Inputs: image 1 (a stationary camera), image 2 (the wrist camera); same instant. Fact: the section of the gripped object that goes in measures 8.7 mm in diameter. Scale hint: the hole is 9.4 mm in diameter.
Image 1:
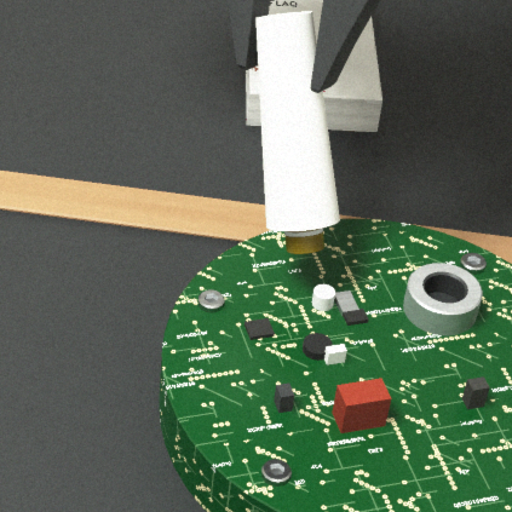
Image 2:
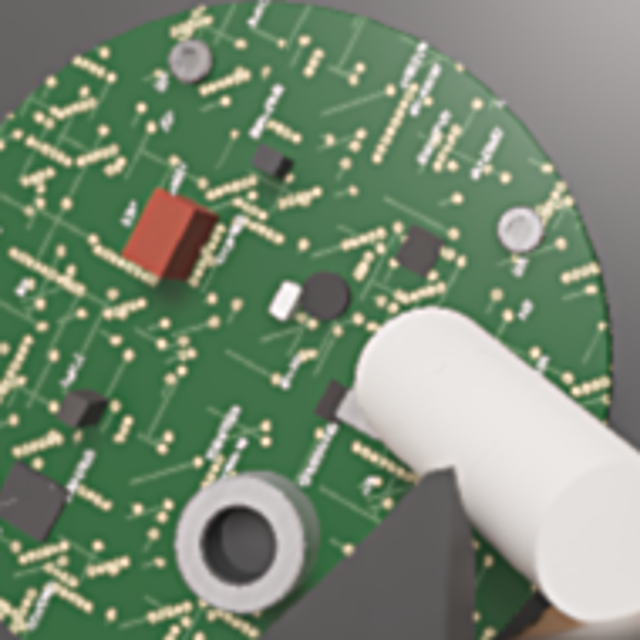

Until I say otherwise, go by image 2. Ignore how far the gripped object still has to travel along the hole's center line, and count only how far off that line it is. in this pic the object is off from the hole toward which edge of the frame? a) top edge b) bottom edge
a
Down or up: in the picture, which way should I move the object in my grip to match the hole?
down
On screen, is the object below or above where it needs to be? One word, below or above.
above
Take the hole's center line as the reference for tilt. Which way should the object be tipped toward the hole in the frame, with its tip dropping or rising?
dropping
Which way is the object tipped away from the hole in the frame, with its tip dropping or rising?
rising
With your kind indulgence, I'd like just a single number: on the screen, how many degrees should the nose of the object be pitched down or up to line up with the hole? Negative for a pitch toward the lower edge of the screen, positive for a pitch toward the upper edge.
-21.6°
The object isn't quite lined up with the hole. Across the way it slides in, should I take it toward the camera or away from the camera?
away
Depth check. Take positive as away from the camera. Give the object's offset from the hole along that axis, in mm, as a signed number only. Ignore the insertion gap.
-30.2
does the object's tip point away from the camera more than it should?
yes
